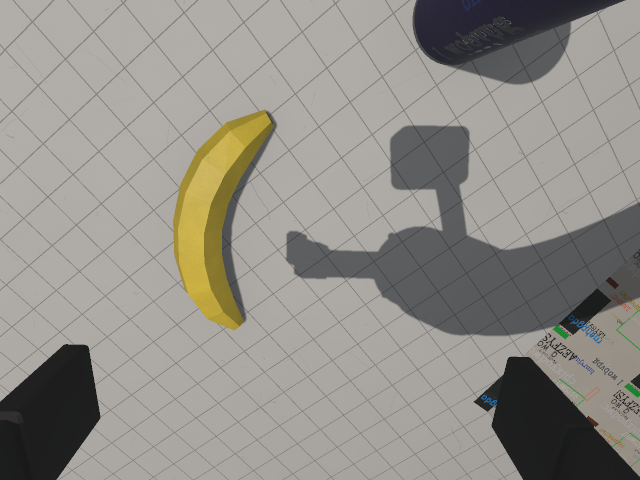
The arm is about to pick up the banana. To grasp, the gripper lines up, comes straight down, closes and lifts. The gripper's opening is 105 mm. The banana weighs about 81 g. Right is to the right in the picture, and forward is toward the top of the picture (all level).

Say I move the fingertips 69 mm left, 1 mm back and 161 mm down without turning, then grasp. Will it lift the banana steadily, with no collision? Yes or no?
Yes

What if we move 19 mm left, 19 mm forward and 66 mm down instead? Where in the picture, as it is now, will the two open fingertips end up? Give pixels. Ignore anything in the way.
(130, 235) and (383, 245)

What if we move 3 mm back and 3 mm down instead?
(104, 383) and (491, 393)
